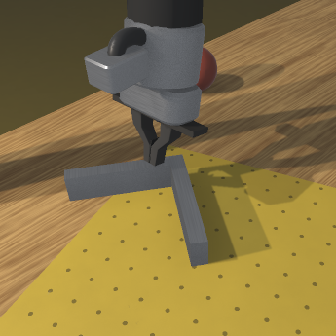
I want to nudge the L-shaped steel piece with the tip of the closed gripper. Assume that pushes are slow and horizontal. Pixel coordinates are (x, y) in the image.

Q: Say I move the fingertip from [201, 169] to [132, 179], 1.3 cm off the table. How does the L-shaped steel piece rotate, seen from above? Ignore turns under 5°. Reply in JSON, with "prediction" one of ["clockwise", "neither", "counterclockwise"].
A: {"prediction": "counterclockwise"}
